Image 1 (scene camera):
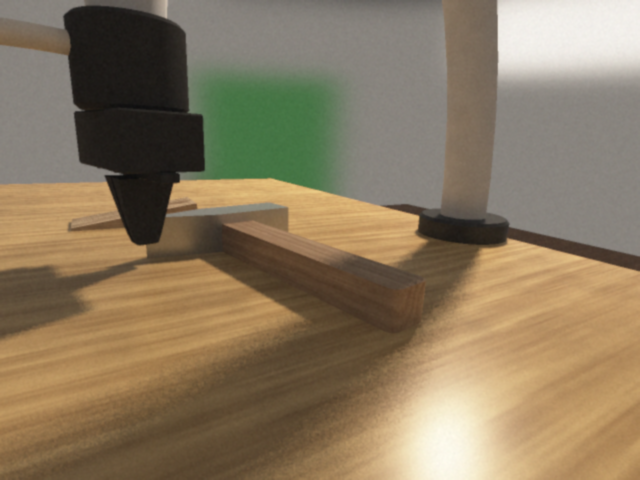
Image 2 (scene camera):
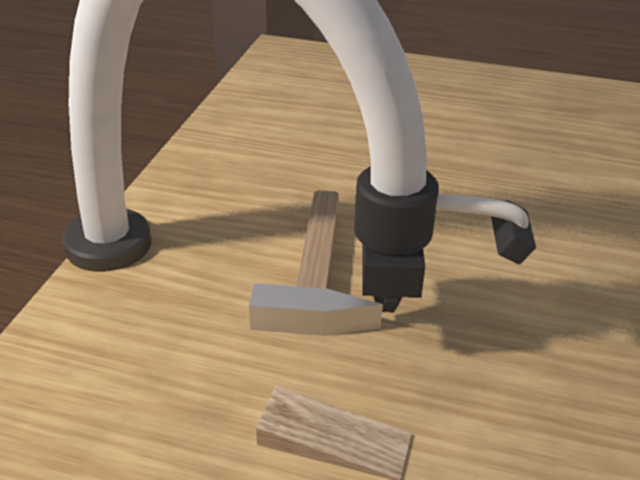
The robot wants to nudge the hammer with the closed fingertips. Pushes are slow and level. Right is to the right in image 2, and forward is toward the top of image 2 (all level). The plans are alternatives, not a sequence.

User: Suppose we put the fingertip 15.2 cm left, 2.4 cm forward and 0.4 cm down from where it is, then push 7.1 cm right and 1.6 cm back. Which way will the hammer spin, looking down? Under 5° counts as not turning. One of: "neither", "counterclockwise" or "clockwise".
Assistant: neither

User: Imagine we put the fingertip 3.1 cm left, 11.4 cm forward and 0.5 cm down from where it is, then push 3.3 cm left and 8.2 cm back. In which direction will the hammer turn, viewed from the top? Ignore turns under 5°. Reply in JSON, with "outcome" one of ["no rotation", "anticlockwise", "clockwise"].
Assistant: {"outcome": "anticlockwise"}

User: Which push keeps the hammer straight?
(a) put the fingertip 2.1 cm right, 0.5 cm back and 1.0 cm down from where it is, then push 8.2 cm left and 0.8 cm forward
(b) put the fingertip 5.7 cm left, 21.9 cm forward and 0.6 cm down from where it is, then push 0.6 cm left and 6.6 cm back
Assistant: (b)
